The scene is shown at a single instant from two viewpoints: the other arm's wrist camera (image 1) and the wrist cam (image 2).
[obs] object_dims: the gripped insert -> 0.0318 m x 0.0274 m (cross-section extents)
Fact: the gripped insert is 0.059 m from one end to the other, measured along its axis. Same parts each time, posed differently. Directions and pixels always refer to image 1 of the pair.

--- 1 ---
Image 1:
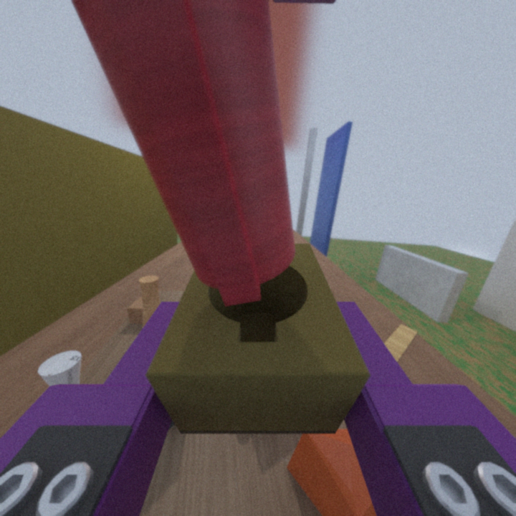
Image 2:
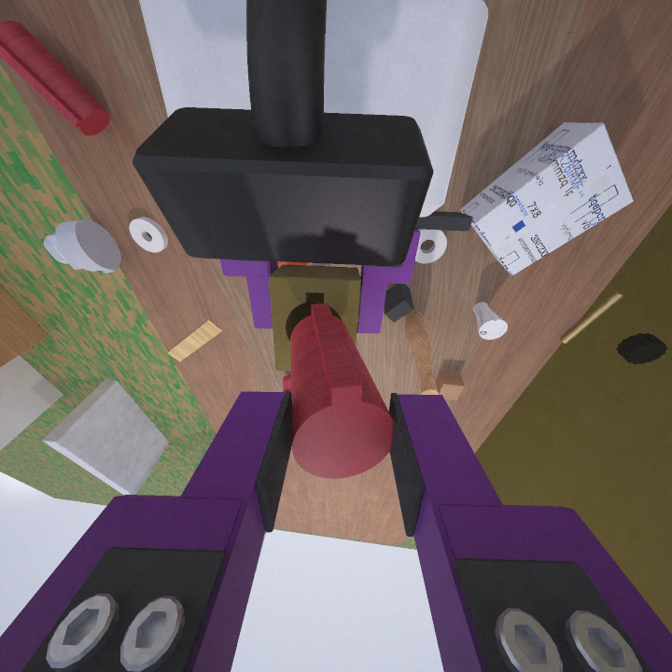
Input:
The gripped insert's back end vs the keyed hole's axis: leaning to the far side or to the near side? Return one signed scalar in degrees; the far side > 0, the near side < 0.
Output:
0.8
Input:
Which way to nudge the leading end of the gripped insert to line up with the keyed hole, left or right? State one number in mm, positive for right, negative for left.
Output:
3.5
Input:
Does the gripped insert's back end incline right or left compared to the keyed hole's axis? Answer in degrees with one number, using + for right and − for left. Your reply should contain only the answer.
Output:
-11.0
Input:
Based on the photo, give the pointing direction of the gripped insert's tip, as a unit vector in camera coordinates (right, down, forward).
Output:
[0.19, 0.83, 0.53]

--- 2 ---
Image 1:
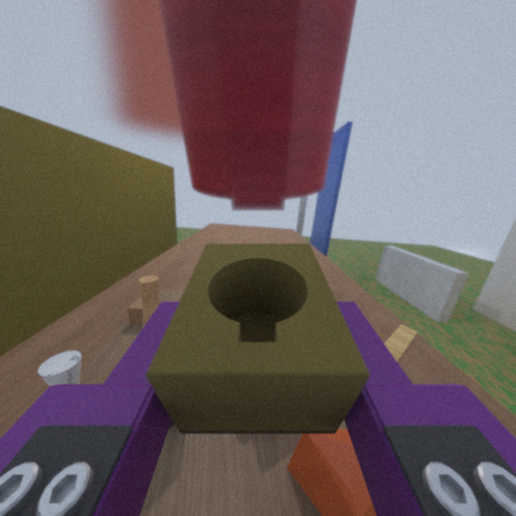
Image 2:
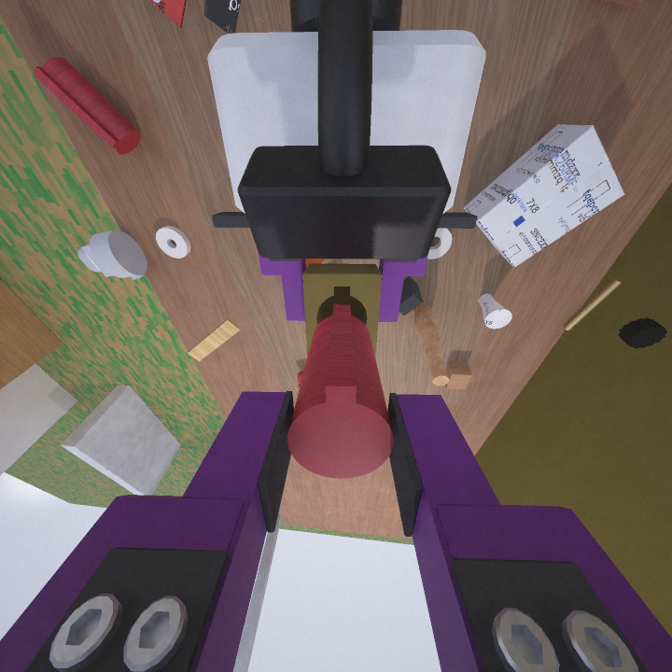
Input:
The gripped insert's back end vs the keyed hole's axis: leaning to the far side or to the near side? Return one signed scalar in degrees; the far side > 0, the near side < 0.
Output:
0.0
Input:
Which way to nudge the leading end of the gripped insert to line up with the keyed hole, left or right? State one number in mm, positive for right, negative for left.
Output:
0.0
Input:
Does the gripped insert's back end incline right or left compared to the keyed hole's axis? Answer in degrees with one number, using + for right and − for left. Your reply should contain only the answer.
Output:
0.0
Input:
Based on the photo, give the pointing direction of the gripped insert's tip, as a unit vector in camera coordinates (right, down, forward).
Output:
[0.00, 0.84, 0.54]
